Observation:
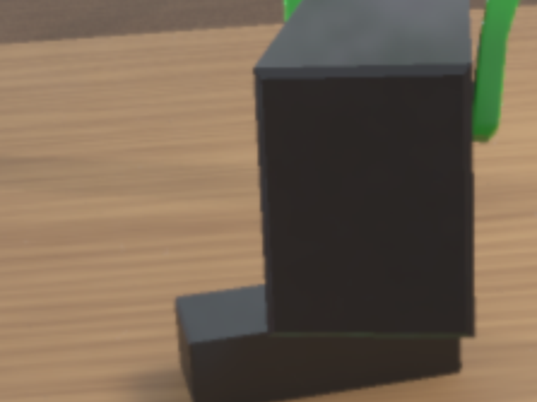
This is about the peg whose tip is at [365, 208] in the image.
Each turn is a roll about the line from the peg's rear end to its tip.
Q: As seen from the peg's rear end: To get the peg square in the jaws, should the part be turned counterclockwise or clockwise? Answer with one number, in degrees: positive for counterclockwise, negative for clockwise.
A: 7.2
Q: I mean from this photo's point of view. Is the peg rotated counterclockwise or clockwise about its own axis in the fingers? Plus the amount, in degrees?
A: 7.2° counterclockwise
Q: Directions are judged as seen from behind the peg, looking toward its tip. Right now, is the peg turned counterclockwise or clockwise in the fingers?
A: clockwise
